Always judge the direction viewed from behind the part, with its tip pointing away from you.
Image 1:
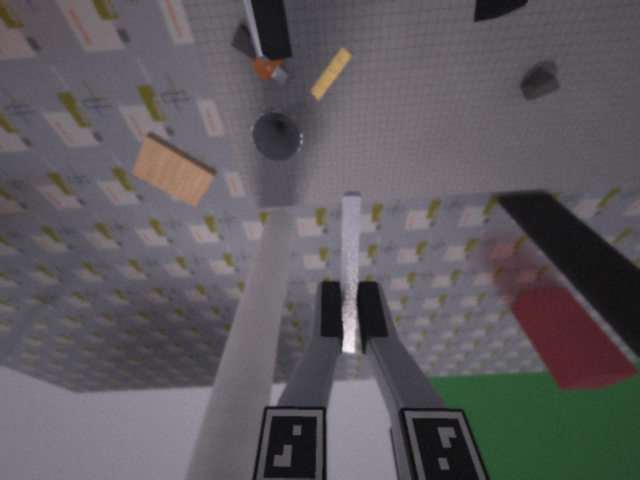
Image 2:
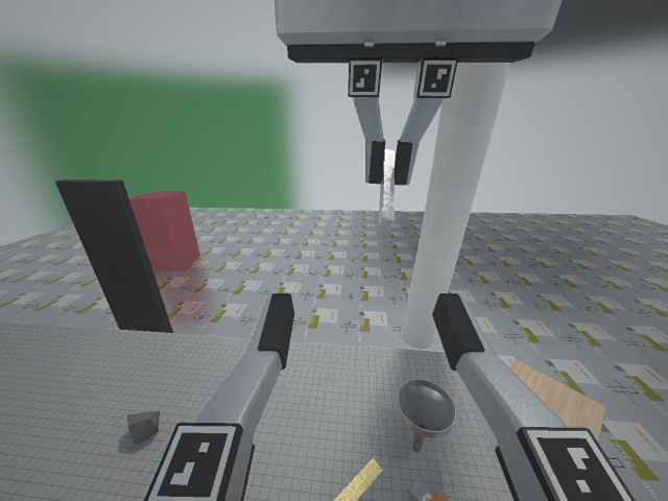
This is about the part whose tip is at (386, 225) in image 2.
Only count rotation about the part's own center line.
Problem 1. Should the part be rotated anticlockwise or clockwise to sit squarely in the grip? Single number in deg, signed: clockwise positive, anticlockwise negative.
8
